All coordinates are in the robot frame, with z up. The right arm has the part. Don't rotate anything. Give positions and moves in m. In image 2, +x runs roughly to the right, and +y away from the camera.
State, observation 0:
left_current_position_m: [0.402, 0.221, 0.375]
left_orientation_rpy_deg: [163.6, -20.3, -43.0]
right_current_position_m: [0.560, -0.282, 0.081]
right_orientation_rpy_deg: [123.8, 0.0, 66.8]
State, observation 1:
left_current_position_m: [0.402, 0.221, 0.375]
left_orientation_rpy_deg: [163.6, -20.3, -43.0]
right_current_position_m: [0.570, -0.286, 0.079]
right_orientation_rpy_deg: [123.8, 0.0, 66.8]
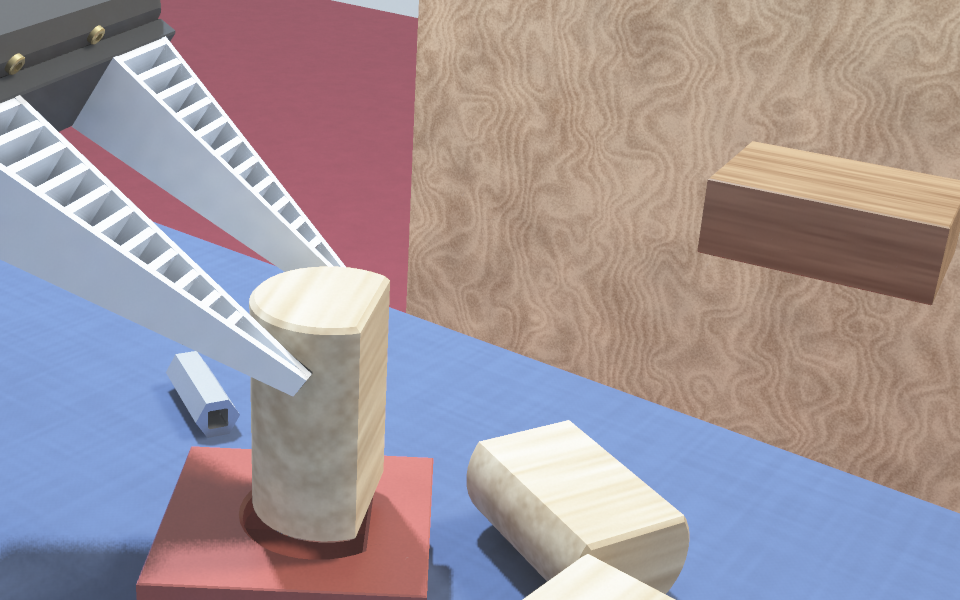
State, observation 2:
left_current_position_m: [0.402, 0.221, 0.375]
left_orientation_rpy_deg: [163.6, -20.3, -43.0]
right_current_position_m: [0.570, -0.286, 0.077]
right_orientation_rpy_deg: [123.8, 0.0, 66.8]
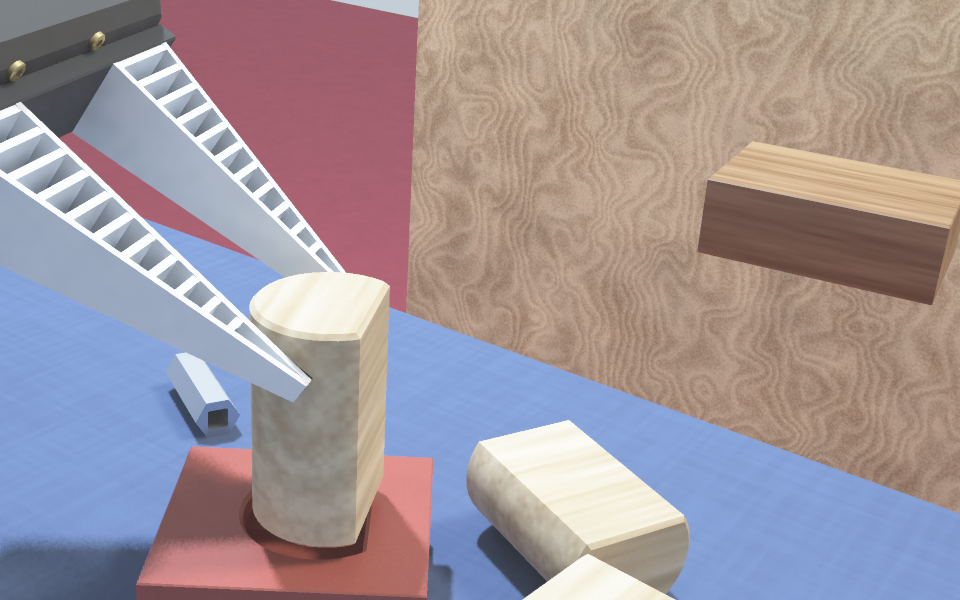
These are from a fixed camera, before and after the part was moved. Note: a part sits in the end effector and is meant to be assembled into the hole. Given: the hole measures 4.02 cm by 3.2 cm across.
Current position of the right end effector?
[0.570, -0.286, 0.077]
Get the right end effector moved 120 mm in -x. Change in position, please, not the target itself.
[-0.120, 0.000, 0.000]
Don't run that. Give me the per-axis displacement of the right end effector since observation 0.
[0.010, -0.004, -0.004]
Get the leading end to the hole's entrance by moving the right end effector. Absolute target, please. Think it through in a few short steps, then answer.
Now at [0.570, -0.286, 0.077]
Move by [-0.002, 0.003, -0.004]
x: 0.570 - 0.002 = 0.568
y: -0.286 + 0.003 = -0.283
z: 0.077 - 0.004 = 0.073
Final answer: [0.568, -0.283, 0.073]
